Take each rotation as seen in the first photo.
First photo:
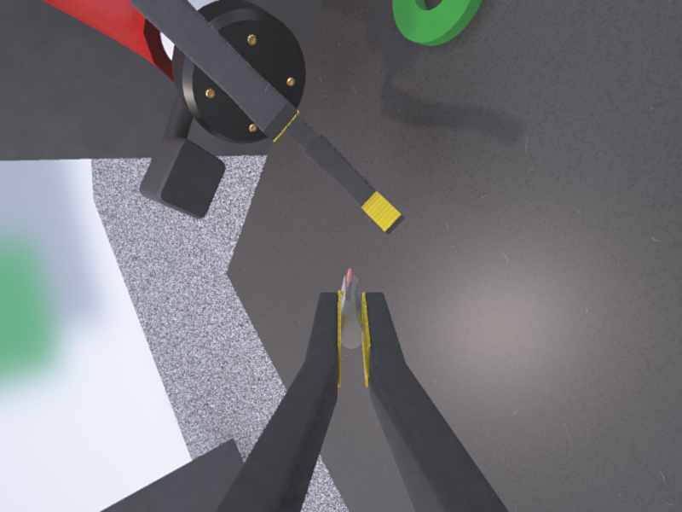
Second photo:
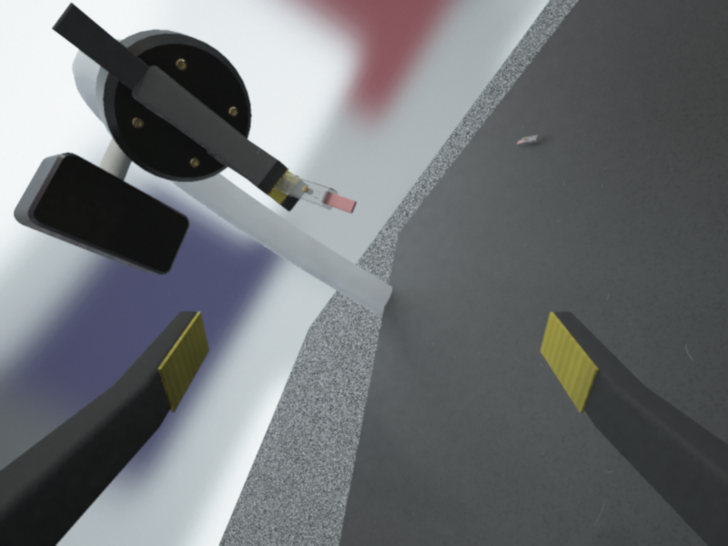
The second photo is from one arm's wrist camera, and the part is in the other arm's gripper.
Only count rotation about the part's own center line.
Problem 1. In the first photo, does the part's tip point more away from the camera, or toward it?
away
